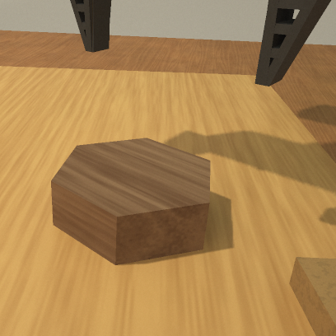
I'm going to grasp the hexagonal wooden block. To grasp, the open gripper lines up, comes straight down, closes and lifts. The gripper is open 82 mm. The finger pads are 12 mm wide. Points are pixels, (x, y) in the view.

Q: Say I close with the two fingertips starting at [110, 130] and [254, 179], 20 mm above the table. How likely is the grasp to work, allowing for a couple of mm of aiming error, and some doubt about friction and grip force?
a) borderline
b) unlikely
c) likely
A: a
